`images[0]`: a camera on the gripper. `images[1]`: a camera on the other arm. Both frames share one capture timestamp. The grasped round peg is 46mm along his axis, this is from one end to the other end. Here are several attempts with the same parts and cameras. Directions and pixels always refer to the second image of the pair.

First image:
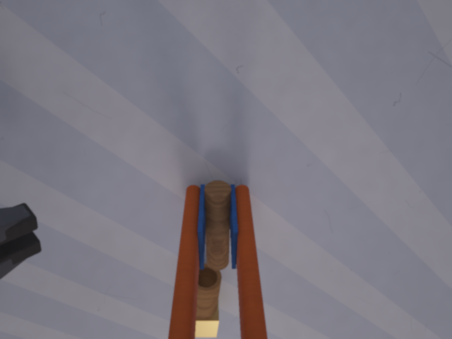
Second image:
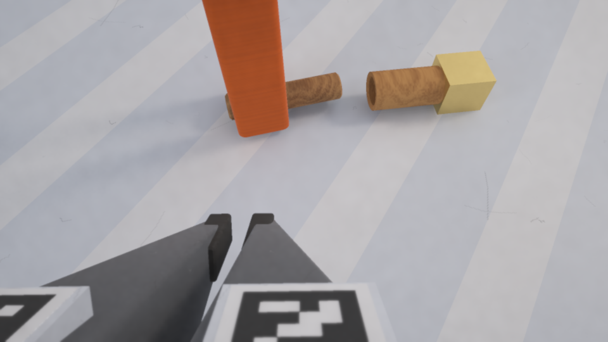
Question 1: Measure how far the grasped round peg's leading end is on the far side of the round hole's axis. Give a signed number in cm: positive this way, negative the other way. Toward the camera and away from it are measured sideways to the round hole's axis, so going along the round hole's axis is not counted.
0.33

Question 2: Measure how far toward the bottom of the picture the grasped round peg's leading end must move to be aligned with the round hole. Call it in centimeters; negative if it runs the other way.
0.37
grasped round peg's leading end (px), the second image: (339, 85)
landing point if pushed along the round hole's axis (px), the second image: (368, 82)

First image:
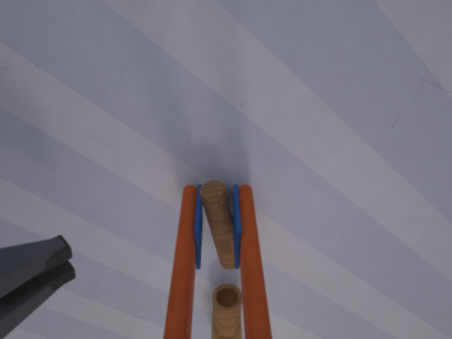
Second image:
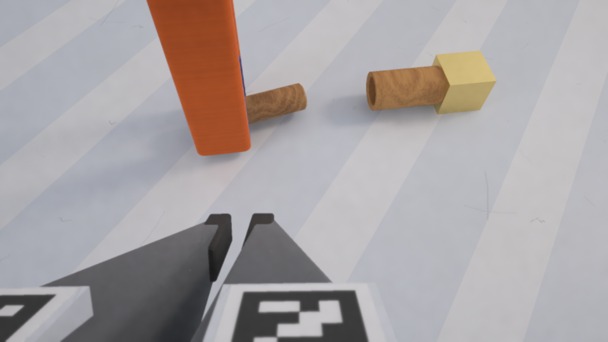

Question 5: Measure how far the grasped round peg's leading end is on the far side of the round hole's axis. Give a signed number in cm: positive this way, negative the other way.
0.14

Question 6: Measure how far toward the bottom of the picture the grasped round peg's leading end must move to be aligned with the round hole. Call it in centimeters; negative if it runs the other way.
0.08

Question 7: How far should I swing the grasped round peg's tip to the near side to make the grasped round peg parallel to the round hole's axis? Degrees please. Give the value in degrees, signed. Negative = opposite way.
7
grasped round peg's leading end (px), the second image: (303, 95)
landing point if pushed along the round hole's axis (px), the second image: (370, 89)

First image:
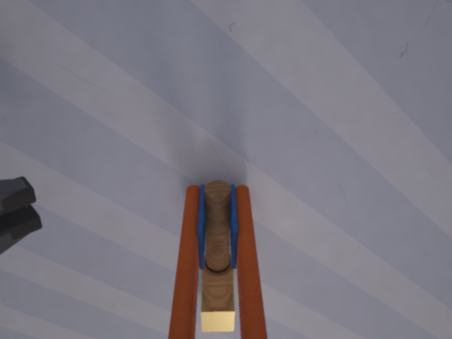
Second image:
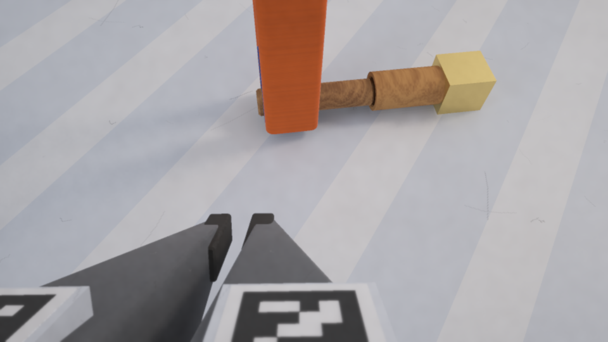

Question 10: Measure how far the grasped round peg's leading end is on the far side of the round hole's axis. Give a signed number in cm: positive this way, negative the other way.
0.02

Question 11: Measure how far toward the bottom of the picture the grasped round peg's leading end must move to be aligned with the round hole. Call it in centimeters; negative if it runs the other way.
-0.01

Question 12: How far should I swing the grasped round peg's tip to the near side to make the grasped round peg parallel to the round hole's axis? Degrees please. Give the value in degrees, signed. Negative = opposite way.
0
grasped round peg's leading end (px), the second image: (370, 91)
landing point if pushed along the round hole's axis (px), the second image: (371, 91)

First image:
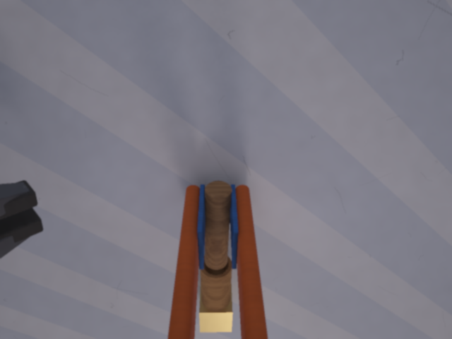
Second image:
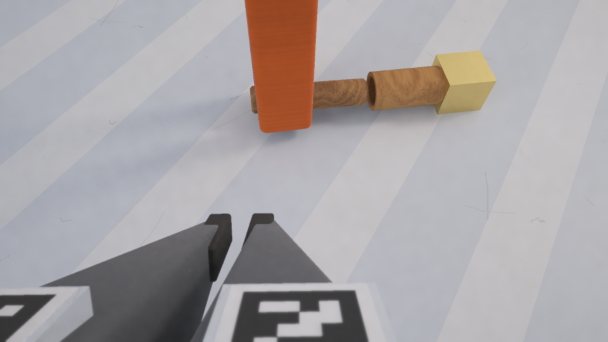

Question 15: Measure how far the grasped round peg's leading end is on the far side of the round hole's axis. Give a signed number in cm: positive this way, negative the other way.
-0.01

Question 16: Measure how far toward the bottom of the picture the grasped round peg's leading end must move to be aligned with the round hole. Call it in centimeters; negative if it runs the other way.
0.01

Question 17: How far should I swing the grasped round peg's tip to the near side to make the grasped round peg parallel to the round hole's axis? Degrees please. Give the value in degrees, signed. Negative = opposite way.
0
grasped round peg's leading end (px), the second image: (365, 91)
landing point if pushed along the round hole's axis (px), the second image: (371, 91)

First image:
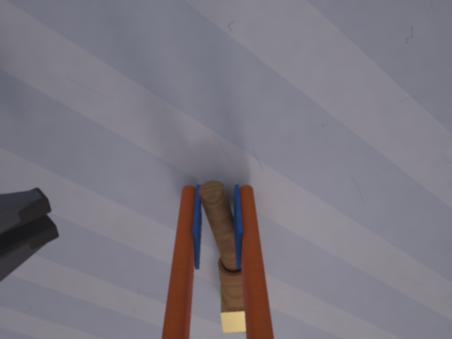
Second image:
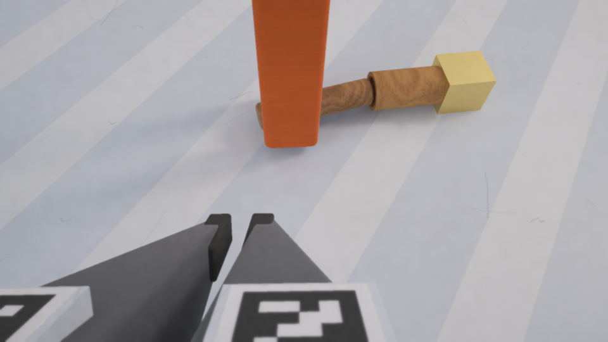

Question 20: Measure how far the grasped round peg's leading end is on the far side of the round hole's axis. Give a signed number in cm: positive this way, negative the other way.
0.02

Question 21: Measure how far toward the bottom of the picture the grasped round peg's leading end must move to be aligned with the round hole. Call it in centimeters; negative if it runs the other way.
0.02

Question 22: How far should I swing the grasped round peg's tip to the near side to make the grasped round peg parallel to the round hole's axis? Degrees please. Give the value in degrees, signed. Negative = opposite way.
6
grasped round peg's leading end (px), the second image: (368, 91)
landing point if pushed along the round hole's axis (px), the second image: (371, 90)

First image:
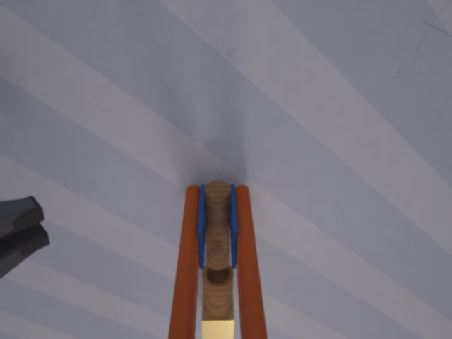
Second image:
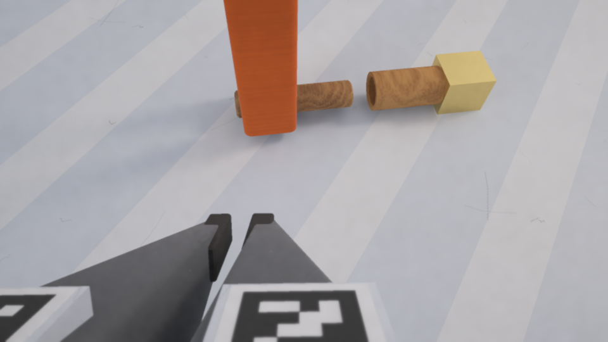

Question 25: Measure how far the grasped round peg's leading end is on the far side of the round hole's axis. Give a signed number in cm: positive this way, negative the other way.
0.00

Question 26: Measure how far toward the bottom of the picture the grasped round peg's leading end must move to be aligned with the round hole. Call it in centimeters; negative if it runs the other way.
0.00

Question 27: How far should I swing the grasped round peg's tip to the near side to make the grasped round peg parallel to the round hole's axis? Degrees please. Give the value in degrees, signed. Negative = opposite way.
0
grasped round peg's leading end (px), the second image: (350, 93)
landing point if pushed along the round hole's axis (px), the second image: (371, 91)
